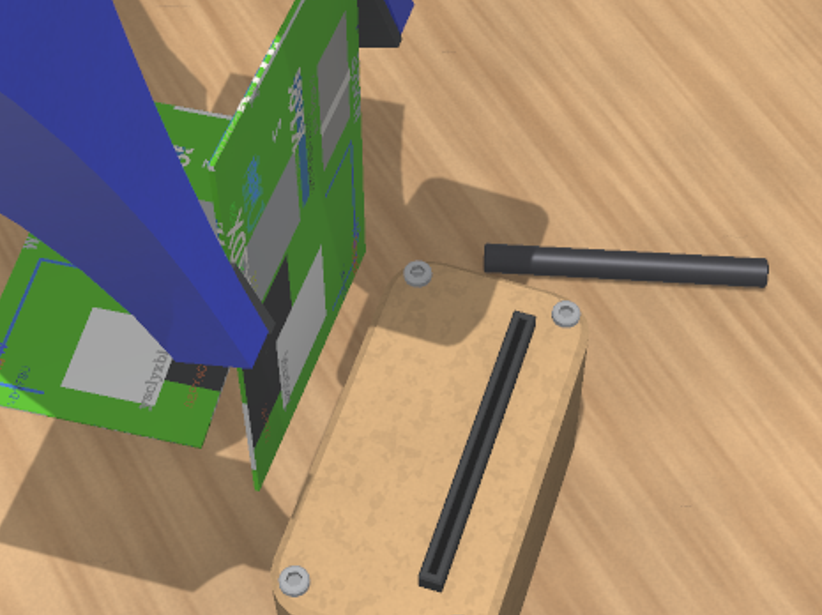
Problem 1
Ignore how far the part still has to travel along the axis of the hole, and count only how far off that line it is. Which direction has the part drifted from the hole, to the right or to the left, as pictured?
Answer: It has drifted to the left.
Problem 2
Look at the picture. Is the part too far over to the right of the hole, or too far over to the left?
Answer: left
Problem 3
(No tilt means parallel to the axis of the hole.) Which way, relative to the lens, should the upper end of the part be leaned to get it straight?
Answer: Toward the lens
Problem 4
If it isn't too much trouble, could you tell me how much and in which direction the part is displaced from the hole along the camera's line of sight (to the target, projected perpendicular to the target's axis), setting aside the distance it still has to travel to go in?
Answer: 11.9 mm away from the camera
